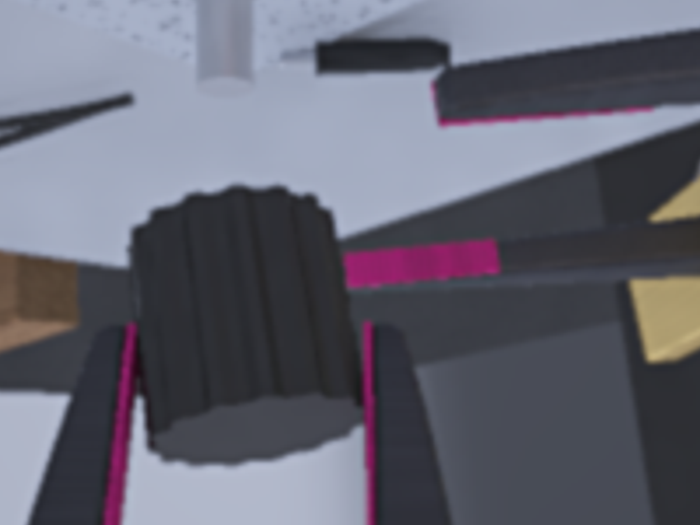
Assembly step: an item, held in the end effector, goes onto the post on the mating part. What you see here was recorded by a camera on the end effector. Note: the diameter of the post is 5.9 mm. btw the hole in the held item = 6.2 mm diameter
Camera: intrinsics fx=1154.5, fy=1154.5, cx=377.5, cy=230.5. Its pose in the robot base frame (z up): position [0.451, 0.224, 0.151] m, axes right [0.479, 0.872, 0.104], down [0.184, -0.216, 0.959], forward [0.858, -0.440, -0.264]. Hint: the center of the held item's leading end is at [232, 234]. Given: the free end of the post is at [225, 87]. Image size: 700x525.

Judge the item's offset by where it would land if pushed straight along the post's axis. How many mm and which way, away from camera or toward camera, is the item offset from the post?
2.1 mm away from the camera.

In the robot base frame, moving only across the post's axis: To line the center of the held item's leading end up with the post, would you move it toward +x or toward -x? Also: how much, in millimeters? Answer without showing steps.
-x, 2.0 mm

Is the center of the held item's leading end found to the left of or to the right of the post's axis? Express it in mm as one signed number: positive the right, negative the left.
0.5

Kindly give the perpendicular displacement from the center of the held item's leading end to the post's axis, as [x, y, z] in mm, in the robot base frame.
[-2.0, 0.8, 0.1]

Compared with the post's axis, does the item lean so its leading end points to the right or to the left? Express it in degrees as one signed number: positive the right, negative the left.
-7

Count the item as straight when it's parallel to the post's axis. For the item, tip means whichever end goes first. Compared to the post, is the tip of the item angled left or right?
Left.

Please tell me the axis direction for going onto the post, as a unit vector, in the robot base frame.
[0.00, 0.07, -1.00]

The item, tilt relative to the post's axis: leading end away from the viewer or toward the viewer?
away
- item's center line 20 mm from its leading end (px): [259, 426]
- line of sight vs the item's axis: 64°
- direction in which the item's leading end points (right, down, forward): [-0.18, -0.89, 0.42]
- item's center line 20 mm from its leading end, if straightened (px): [234, 437]
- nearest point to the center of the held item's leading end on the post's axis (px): [226, 229]
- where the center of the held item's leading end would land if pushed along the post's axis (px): [230, 95]
